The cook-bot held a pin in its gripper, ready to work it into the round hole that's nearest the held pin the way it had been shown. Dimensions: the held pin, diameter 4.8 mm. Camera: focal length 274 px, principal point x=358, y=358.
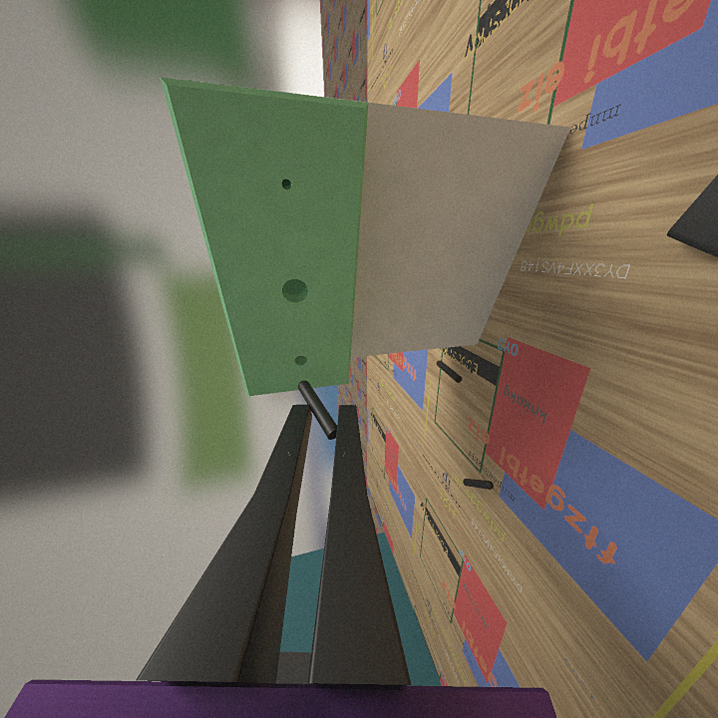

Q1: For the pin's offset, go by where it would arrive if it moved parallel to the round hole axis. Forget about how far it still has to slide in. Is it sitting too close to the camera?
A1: No

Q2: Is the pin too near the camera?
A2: No

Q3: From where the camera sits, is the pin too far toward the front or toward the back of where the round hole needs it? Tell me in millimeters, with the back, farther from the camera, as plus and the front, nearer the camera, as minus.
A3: +3.8 mm

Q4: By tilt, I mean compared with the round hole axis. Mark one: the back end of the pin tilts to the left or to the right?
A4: right

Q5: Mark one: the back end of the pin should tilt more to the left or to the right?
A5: left

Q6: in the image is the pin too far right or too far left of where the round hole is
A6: too far left
